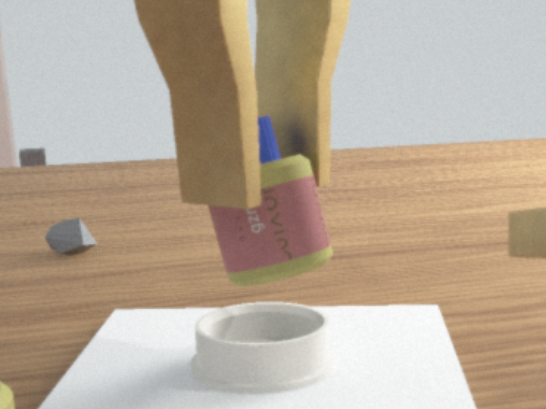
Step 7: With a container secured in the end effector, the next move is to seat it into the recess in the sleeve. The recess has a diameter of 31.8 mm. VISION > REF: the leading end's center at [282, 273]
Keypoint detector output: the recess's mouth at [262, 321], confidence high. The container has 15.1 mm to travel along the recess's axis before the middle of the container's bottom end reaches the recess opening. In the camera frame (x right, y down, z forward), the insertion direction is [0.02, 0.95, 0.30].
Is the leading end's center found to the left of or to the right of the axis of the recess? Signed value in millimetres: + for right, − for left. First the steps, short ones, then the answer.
Leading end at [282, 273], recess at [262, 321]
Gap along the axis ≈ 15.1 mm
Pushed straight in, it lands at [284, 325]
Its miss has a component of 22.2 px right
Scale that way ≈ 3.52 px/mm
Offset = 22.2 / 3.52 = 6.3 mm
Answer: 6.3

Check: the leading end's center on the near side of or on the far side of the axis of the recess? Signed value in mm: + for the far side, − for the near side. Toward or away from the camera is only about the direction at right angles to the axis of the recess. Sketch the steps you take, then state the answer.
Leading end at [282, 273], recess at [262, 321]
Gap along the axis ≈ 15.1 mm
Pushed straight in, it lands at [284, 325]
Its miss has a component of 4.3 px to the near side
Scale that way ≈ 1.11 px/mm
Offset = 4.3 / 1.11 = 3.9 mm
Answer: -3.9

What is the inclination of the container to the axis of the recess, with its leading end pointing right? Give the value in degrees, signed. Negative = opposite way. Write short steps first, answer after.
Leading end at [282, 273]
20 mm back along its center line: [264, 203]
If it were straight, that would be at [280, 202]
The difference has a component of 16.2 px left
At about 3.68 px/mm, that's 16.2 / 3.68 = 4.4 mm
Its back end leans asin(4.4 / 20) = 13° that way, so its leading end points right
Answer: 13

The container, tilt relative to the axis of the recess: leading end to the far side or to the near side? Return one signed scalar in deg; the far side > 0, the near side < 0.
-9
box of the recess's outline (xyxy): [206, 305, 317, 340]
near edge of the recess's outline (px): [262, 340]
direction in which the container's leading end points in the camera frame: [0.25, 0.96, 0.16]
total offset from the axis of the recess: 7.4 mm
